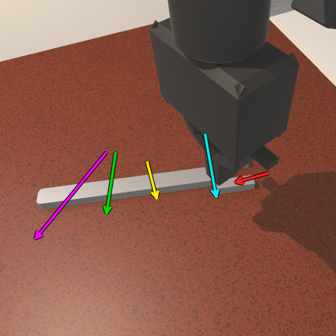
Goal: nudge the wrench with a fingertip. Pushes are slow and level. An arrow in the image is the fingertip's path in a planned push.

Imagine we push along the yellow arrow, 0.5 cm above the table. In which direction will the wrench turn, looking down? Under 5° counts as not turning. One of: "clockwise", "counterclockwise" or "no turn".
counterclockwise
